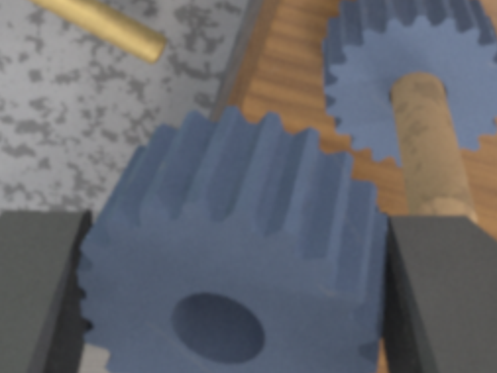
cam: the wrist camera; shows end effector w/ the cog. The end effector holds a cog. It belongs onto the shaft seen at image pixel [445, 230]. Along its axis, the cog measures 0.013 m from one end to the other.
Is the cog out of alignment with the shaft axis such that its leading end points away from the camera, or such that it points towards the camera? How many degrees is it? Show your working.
Leading end at (252, 219)
10 mm back along its center line: (227, 298)
If it were straight, that would be at (244, 302)
The difference has a component of 3.3 px towards the camera
At about 7.72 px/mm, that's 3.3 / 7.72 = 0.4 mm
Its rear end leans asin(0.4 / 10) = 2° that way, so its leading end points away from the camera
So: Away, 2°
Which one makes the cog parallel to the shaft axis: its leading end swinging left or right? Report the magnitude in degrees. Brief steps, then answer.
Leading end at (252, 219)
10 mm back along its center line: (227, 298)
If it were straight, that would be at (244, 302)
The difference has a component of 17.2 px left
At about 10.76 px/mm, that's 17.2 / 10.76 = 1.6 mm
Its rear end leans asin(1.6 / 10) = 9° that way, so its leading end points right
So: Left, 9°
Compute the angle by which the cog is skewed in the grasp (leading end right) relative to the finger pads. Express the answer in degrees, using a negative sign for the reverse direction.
13
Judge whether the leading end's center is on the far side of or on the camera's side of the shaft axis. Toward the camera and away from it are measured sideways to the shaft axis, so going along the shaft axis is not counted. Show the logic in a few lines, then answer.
Leading end at (252, 219), shaft at (445, 230)
Gap along the axis ≈ 10.5 mm
Pushed straight on, it lands at (258, 150)
Its miss has a component of 86.7 px towards the camera
Scale that way ≈ 6.45 px/mm
Offset = 86.7 / 6.45 = 13.4 mm
So: Camera's side
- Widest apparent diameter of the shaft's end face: 46 px
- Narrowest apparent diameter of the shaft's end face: 33 px
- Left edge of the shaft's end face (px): (422, 230)
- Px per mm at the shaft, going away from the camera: 6.1
